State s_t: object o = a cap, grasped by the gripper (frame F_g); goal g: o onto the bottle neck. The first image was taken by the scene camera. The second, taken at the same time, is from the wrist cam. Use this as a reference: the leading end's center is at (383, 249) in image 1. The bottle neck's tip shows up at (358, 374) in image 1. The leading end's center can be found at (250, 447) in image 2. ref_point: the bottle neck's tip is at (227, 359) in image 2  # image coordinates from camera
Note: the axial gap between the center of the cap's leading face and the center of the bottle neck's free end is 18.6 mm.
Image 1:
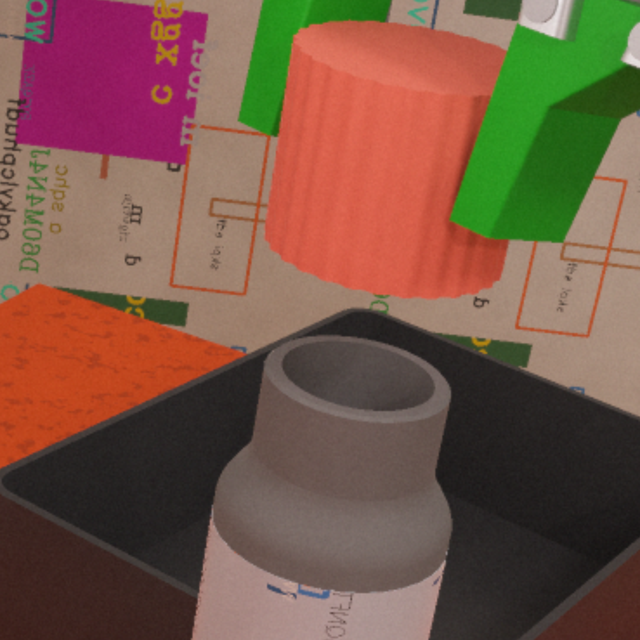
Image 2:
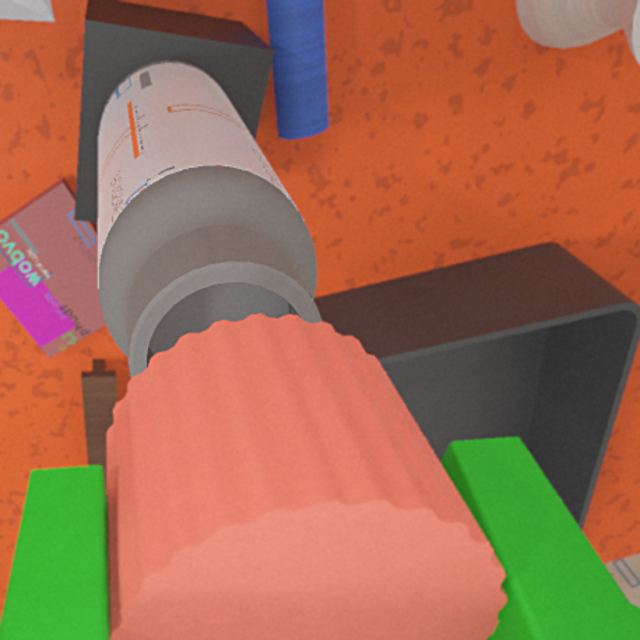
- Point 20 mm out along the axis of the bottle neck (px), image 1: (383, 240)
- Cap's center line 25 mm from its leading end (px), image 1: (416, 68)
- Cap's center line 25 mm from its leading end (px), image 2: (301, 629)
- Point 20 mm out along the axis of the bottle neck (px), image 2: (252, 453)
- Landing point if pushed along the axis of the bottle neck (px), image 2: (226, 361)
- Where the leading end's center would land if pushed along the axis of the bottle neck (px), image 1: (359, 374)
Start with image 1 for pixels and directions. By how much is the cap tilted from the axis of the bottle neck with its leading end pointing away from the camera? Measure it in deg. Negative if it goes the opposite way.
0
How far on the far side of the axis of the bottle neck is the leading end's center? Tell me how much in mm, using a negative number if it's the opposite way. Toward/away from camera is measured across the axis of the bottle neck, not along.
0
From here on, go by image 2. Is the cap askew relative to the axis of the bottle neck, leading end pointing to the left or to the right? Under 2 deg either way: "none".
none
